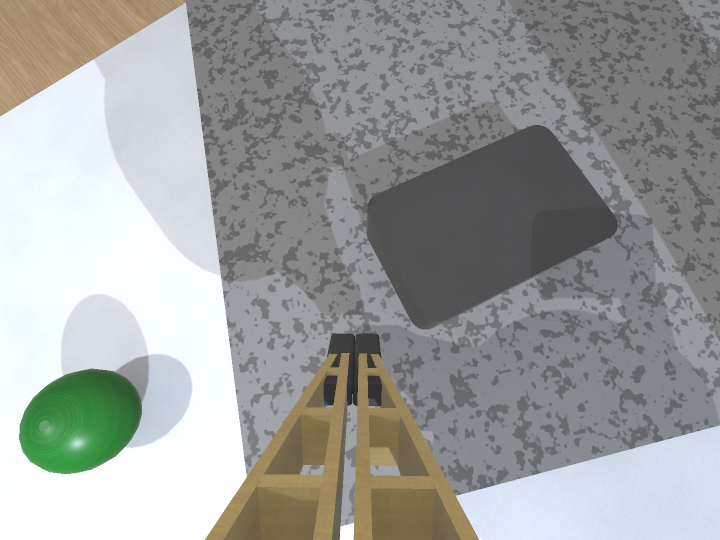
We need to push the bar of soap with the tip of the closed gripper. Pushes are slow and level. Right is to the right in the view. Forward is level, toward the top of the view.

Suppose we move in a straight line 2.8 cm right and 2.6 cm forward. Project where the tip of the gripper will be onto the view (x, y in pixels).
(423, 278)

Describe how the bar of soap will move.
It slides along with almost no turn.

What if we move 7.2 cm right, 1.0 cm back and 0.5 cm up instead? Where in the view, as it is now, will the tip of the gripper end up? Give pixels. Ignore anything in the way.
(554, 370)
